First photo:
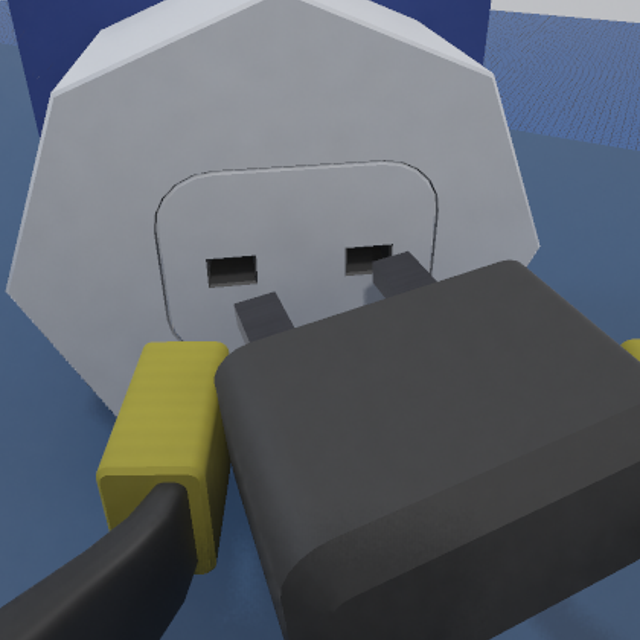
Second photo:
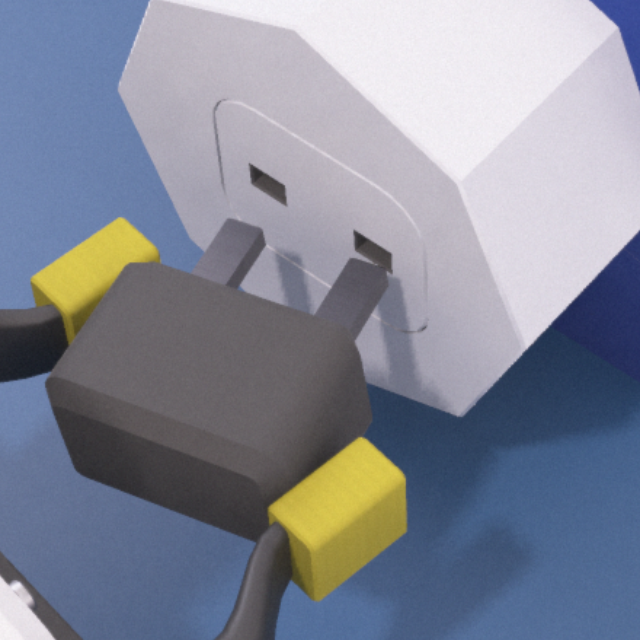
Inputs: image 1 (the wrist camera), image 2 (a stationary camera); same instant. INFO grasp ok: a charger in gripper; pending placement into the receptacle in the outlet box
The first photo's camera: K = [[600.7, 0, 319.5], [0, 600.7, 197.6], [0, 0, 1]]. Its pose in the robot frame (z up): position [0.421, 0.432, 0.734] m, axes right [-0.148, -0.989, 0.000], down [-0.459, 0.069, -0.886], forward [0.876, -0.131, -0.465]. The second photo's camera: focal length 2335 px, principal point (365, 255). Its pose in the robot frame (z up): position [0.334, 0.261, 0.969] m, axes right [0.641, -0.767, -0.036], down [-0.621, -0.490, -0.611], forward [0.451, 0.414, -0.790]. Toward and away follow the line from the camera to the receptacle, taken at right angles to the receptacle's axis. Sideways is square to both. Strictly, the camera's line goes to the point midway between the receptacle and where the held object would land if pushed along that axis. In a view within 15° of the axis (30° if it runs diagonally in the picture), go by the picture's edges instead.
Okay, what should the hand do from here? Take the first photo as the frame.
Tilt the charger's rear end 12.6 deg to the left and 3.3 deg nearer to the camera, pivoting on its tip. Twist it 4.7 deg clockwise, as seen from its rear end. Move the charger 2.8 mm to the left. Then slide it straight in.
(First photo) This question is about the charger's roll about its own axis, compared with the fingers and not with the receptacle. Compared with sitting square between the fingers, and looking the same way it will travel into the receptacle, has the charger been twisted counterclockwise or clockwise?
counterclockwise
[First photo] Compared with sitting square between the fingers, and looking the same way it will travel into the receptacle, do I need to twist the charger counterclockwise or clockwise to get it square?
clockwise
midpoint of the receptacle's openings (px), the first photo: (301, 265)
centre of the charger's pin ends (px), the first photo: (324, 284)
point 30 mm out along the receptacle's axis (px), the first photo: (332, 409)
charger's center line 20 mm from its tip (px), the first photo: (384, 375)
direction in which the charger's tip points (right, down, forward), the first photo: [-0.37, -0.44, 0.82]
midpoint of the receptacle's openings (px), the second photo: (319, 218)
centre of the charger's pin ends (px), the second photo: (309, 248)
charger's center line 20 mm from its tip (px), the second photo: (248, 343)
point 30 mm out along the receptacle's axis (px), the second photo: (192, 338)
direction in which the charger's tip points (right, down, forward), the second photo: [0.45, -0.72, 0.52]
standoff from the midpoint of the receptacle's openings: 5.9 mm
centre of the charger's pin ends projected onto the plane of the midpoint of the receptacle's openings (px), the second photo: (333, 225)
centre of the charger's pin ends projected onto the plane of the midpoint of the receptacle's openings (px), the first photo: (318, 263)
